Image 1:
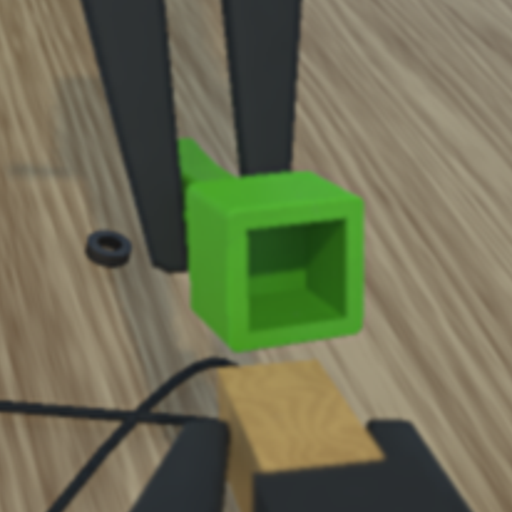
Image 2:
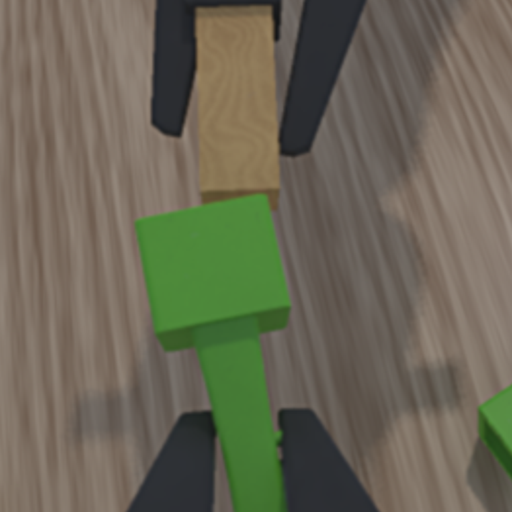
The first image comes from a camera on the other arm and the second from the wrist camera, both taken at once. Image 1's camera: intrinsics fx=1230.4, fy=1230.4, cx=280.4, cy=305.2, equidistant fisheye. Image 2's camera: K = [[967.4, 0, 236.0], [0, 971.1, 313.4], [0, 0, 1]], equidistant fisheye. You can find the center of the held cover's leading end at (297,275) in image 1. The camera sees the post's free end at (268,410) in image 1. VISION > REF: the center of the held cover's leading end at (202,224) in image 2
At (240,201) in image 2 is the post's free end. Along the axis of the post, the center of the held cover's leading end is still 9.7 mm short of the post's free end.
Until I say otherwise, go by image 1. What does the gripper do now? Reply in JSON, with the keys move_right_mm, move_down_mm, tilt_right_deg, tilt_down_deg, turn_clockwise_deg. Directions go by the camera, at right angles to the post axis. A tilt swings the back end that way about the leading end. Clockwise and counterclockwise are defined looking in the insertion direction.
{"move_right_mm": -6.8, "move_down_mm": 18.6, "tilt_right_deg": 10, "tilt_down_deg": 1, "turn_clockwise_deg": 0}
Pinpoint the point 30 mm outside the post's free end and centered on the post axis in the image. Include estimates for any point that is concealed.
(234,345)
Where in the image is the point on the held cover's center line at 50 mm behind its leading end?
(199,203)
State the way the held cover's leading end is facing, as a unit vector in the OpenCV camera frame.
[0.37, 0.30, -0.88]
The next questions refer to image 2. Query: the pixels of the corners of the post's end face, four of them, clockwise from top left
(199,190), (280,188), (277,210), (203,213)
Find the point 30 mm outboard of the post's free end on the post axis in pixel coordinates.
(244,347)
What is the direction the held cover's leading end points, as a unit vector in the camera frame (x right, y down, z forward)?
[-0.20, -0.96, 0.19]
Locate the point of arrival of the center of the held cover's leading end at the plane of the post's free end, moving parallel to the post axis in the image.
(201,173)
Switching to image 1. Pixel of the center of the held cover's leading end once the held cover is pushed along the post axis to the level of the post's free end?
(312,293)
